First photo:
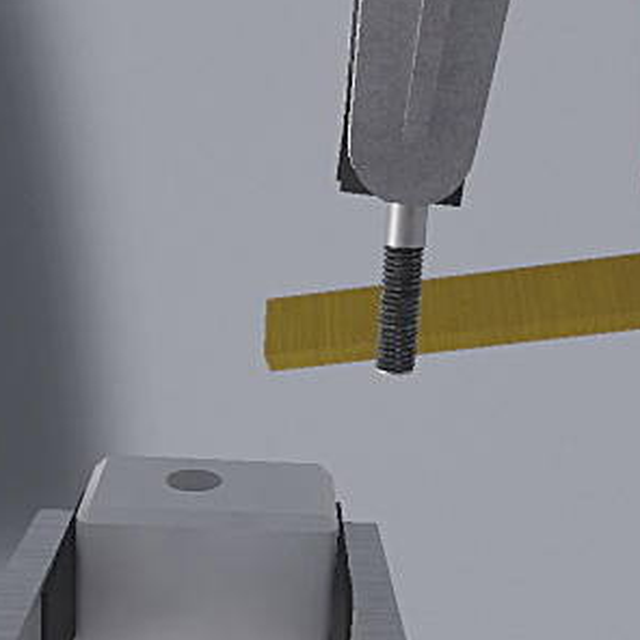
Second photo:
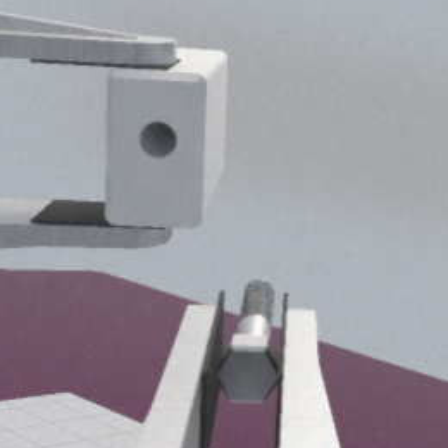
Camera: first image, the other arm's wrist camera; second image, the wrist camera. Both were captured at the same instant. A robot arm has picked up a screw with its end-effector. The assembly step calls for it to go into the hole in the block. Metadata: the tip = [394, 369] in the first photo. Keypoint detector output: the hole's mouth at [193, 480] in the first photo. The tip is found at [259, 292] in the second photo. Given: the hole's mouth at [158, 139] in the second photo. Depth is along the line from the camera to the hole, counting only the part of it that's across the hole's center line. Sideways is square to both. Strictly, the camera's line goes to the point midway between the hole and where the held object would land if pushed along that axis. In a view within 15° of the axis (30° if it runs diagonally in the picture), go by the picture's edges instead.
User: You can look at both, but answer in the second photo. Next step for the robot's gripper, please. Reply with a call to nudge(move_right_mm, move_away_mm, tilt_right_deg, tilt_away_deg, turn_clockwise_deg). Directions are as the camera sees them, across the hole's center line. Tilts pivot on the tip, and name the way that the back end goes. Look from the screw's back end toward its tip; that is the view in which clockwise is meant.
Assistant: nudge(-29.1, -18.9, 0, 0, 0)
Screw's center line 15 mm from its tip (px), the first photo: [402, 269]
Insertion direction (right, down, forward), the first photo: [-0.06, 0.97, 0.25]
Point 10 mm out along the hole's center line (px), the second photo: [149, 149]
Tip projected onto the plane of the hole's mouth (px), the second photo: [261, 276]
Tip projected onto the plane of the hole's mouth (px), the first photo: [389, 430]
